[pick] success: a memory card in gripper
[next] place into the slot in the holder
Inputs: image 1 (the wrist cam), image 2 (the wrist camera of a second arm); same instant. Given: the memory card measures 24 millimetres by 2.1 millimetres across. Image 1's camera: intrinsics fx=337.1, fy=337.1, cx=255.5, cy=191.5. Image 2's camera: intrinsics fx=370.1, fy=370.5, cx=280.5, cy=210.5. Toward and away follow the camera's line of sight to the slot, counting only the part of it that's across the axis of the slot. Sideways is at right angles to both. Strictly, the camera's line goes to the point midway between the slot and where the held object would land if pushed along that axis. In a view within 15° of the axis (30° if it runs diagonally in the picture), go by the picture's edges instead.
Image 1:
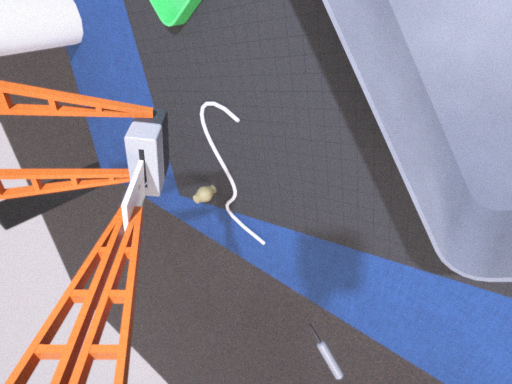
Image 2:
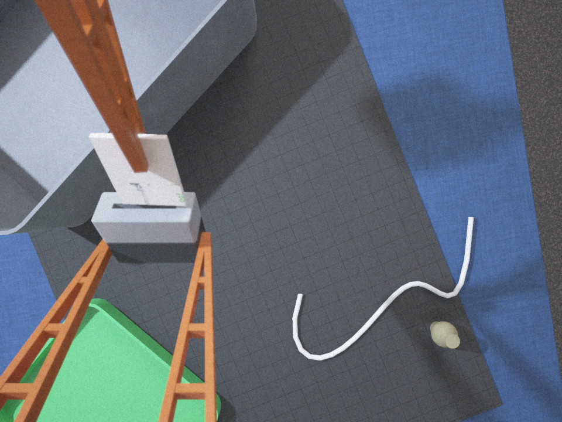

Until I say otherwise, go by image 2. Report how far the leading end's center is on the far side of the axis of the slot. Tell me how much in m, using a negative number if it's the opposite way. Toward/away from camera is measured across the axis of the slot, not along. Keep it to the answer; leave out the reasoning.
-0.002
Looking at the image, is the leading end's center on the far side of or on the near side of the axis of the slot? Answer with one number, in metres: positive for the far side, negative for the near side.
-0.002
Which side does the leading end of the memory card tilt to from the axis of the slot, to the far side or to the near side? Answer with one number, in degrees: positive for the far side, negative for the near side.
-0.6
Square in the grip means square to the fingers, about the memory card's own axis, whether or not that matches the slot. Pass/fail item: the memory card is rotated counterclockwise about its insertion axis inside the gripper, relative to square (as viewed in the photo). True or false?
False
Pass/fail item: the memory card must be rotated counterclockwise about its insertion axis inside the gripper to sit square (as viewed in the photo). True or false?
True
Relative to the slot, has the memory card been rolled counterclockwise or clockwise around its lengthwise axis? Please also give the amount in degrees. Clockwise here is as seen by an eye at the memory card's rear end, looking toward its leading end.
clockwise, 2.5°
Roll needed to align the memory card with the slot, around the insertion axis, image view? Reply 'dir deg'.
ccw 2.5
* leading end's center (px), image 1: x=142, y=178
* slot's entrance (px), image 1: x=143, y=169
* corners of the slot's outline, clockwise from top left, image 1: x=138, y=149, x=143, y=149, x=147, y=187, x=142, y=187
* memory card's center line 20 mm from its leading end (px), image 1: x=132, y=206
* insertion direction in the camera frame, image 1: [-0.01, -0.67, 0.75]
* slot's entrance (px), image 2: x=144, y=205
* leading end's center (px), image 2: x=154, y=203
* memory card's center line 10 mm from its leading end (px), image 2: x=147, y=184
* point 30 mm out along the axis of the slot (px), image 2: x=117, y=145
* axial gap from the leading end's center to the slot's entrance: 0.002 m
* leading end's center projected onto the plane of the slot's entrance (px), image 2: x=156, y=206
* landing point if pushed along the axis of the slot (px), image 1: x=143, y=176
